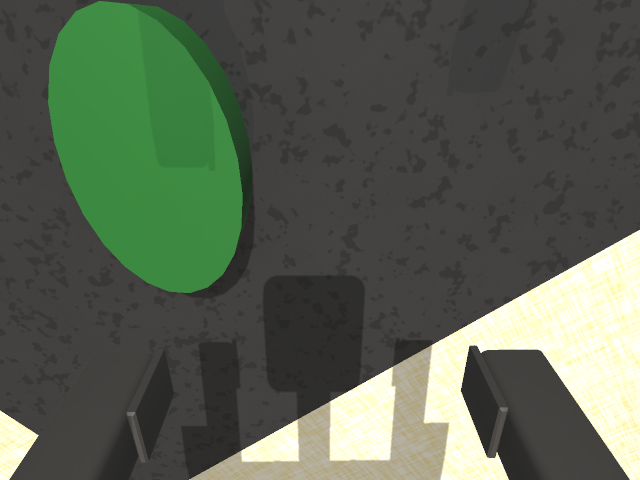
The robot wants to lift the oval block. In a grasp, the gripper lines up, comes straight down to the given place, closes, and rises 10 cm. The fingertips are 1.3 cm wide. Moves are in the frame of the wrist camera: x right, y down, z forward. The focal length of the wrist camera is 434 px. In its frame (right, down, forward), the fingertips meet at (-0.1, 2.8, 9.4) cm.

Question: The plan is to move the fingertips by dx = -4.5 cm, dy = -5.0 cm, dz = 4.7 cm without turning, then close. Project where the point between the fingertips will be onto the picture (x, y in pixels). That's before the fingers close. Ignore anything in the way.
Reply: (179, 174)

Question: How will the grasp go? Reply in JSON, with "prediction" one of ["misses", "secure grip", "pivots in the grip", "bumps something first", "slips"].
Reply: {"prediction": "secure grip"}

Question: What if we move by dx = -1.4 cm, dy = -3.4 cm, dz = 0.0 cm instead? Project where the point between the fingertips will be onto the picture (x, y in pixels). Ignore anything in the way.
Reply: (252, 211)

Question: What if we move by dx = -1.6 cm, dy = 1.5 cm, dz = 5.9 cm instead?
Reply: (274, 363)

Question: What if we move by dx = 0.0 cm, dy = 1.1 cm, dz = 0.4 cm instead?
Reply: (317, 414)

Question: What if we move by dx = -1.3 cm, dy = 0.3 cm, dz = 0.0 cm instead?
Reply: (258, 384)

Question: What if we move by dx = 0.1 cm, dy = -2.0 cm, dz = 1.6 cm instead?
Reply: (323, 270)

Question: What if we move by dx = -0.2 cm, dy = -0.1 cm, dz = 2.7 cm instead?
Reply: (311, 335)
